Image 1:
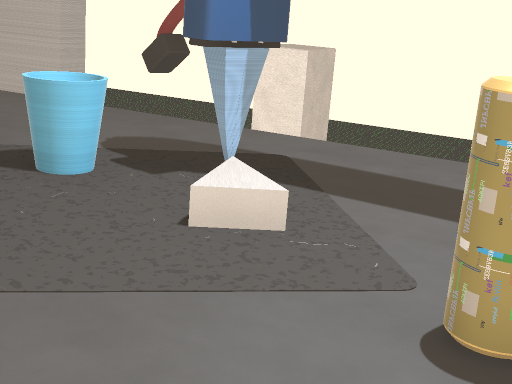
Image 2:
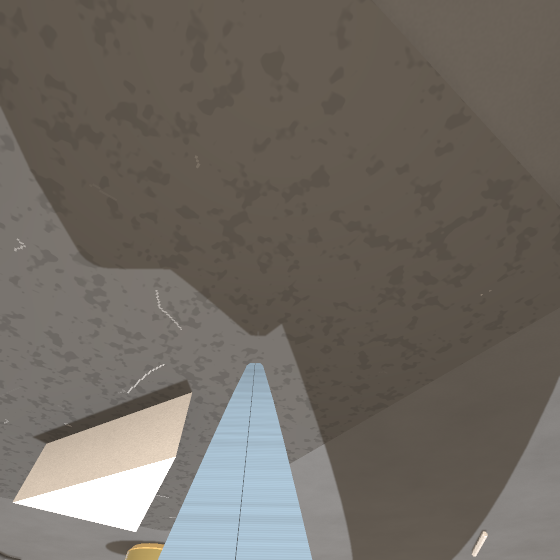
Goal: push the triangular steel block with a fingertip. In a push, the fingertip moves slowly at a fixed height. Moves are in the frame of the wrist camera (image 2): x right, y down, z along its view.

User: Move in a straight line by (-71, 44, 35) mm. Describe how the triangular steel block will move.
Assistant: It slides along with almost no turn.
